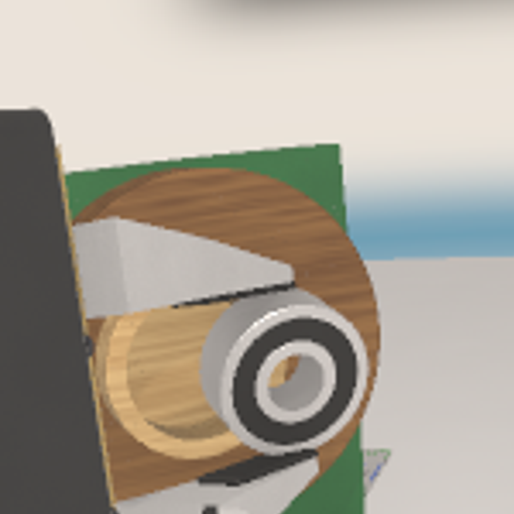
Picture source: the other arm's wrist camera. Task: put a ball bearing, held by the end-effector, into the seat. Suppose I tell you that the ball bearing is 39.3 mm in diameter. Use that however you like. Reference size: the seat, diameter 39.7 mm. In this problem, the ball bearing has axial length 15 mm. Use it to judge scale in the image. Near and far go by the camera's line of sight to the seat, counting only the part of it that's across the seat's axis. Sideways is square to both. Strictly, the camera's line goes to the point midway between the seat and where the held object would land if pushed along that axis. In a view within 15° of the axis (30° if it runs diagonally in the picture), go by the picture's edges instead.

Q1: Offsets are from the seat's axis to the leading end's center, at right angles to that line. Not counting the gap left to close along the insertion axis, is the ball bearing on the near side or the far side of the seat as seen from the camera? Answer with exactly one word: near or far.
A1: far
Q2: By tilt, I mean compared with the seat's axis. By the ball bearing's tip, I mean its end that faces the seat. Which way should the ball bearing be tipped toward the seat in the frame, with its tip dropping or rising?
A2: dropping
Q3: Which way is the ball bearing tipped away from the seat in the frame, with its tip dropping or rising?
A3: rising
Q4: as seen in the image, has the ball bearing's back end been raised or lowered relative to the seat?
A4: it's been lowered.
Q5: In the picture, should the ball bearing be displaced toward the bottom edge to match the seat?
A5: Yes
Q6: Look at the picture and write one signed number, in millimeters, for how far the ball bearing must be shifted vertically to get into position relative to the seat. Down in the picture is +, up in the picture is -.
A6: +10.0 mm
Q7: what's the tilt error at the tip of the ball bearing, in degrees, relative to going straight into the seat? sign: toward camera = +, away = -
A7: +5°
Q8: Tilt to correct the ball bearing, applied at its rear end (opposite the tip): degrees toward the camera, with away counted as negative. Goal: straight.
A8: 5°
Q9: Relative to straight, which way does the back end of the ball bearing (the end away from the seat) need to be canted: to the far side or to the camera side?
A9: Camera side
